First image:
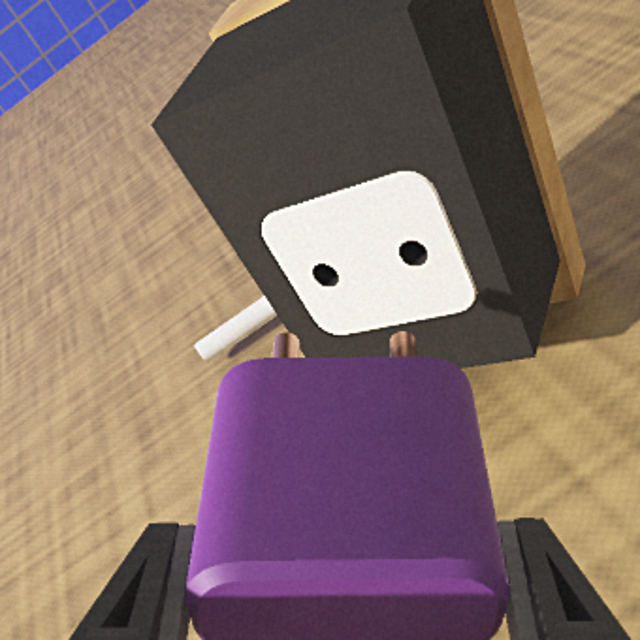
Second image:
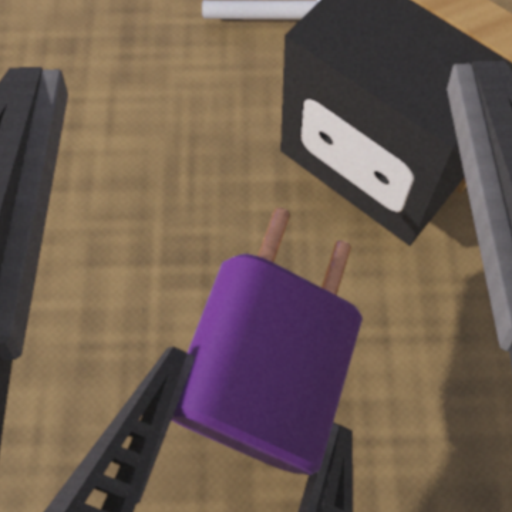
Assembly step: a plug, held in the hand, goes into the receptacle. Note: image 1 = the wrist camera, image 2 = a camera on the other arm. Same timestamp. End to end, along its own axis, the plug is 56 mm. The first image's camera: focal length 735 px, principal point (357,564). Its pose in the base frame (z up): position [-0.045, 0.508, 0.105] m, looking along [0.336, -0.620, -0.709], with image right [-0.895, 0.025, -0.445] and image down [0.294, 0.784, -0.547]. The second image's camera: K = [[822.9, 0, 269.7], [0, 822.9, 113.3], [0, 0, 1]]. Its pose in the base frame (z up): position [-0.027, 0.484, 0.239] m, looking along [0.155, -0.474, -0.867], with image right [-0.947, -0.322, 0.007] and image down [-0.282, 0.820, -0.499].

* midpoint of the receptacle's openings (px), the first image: (367,265)
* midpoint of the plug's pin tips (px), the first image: (344,341)
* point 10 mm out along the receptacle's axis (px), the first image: (351,301)
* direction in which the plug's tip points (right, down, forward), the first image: [-0.02, -0.77, 0.63]
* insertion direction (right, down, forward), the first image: [0.30, -0.84, 0.46]
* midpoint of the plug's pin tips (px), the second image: (313,227)
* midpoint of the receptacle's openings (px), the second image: (353,157)
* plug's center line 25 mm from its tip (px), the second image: (283,317)
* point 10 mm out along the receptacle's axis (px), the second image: (331,183)
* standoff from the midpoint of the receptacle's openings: 23.8 mm
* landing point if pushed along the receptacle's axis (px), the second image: (368,163)
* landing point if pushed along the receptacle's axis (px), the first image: (384,249)
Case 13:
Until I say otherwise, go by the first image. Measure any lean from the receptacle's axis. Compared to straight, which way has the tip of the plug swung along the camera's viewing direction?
Away from the camera
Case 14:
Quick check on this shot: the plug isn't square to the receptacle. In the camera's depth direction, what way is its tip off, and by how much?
Away from the camera, 16°
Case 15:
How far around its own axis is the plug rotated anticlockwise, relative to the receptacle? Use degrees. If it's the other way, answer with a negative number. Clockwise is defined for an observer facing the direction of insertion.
-26
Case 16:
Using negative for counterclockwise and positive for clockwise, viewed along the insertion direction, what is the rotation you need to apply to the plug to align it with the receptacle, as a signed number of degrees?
-26°
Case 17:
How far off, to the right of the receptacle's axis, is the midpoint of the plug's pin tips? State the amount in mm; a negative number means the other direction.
1.6
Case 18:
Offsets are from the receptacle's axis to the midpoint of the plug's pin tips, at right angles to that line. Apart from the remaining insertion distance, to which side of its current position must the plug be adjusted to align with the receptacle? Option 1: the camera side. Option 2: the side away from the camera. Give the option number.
2
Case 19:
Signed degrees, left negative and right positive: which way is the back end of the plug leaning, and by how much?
+14°
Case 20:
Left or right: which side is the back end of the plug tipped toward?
Right
